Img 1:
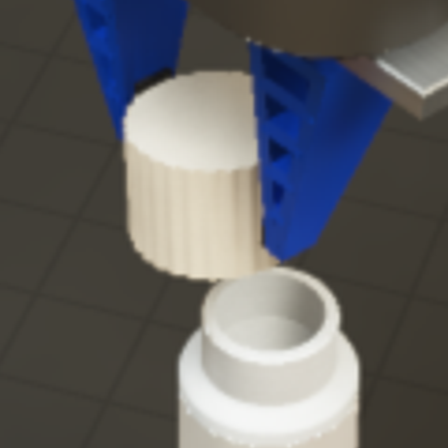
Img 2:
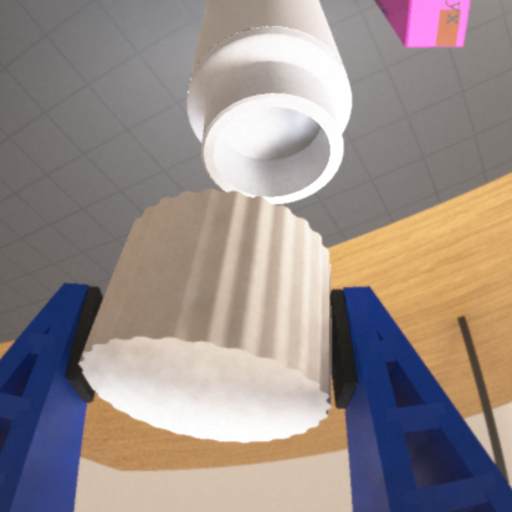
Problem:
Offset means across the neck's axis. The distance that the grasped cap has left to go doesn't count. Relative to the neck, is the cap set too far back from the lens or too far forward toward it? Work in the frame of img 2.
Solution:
Too far back from the lens, 6 mm.
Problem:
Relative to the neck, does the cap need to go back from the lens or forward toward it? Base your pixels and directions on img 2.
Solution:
Forward toward the lens, 6 mm.
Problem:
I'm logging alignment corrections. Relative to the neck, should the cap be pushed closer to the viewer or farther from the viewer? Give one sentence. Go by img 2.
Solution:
It should be pushed closer to the viewer.
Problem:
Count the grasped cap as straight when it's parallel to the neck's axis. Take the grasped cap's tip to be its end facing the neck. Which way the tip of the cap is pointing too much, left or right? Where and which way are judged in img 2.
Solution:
It points too much to the right.
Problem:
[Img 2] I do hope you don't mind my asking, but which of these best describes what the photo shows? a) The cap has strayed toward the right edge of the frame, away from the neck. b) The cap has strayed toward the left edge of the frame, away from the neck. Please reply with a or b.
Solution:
b
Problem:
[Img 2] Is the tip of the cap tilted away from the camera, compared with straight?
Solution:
Yes
